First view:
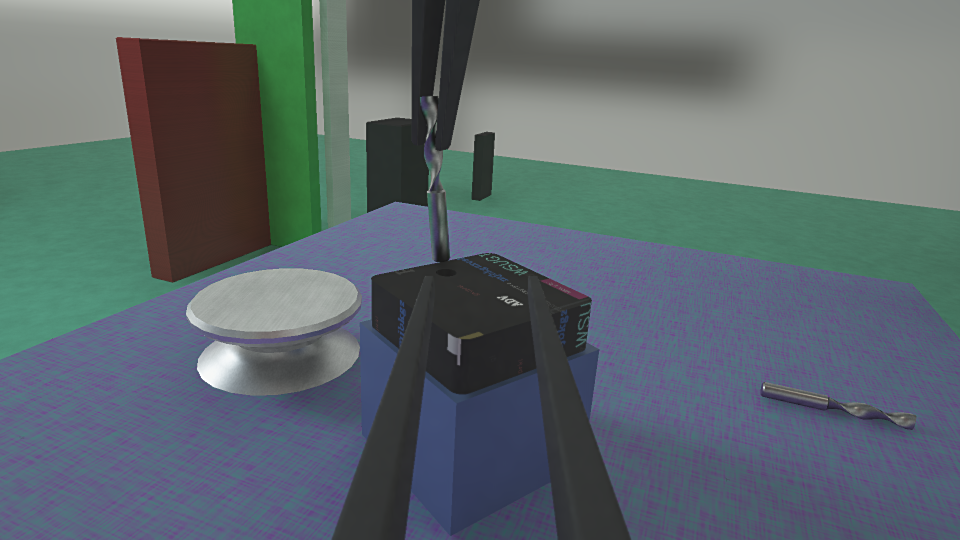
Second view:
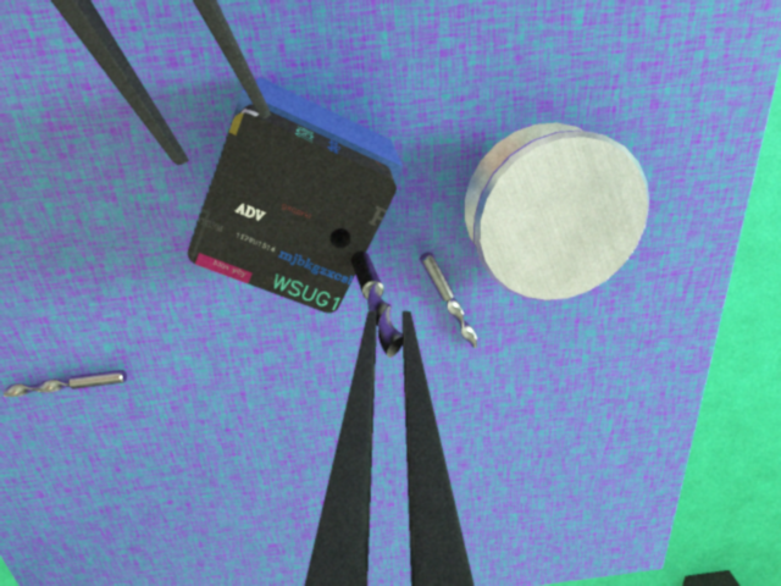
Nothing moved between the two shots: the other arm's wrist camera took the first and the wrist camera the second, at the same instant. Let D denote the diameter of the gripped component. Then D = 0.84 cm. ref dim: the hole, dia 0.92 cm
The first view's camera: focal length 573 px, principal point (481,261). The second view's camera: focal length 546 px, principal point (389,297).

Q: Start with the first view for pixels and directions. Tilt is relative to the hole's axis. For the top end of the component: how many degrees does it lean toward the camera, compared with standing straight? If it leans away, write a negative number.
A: -2.9°
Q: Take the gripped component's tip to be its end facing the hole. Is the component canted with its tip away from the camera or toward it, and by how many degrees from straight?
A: Tip toward the camera, 2.9°
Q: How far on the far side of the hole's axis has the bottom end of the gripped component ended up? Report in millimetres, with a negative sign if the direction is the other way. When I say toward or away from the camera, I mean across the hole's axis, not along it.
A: 12
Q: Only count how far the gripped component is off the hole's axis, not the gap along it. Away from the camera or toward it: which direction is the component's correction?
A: Toward the camera.
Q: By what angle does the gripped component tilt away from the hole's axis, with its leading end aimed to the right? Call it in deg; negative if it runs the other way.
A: 5.8
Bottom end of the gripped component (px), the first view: (441,260)
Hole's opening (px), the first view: (446,272)
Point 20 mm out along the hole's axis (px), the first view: (447,229)
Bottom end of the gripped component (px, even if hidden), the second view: (360,259)
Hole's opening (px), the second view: (340,238)
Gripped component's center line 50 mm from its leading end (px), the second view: (381,313)
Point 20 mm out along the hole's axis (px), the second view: (341,256)
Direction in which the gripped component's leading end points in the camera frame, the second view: [-0.20, -0.44, 0.87]
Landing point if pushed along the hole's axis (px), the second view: (360,258)
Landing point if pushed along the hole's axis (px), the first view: (441,263)
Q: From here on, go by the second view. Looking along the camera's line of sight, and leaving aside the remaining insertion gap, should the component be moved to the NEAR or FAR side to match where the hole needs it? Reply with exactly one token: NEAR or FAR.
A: NEAR
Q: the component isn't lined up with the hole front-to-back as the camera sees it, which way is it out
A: back, away from the camera
